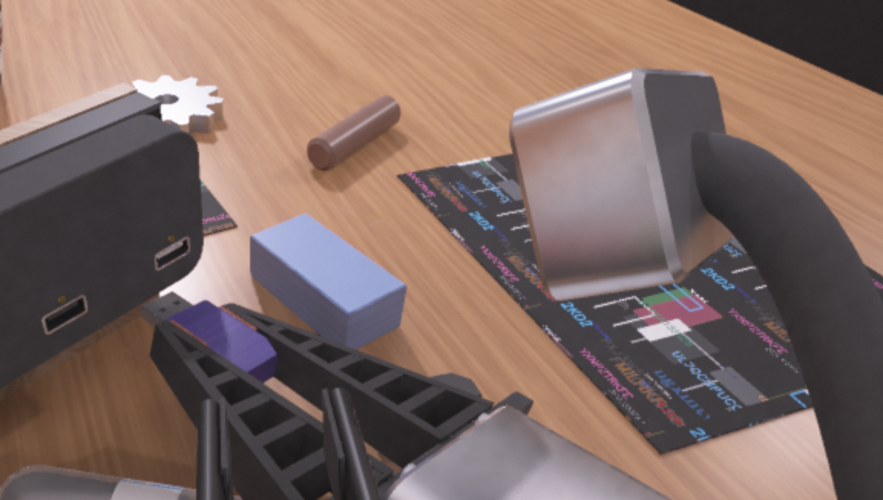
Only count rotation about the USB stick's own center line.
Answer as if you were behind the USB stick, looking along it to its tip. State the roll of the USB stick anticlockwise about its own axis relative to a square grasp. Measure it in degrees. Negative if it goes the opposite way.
+12

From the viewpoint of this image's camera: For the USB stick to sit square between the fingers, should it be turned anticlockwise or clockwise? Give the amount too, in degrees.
12° clockwise
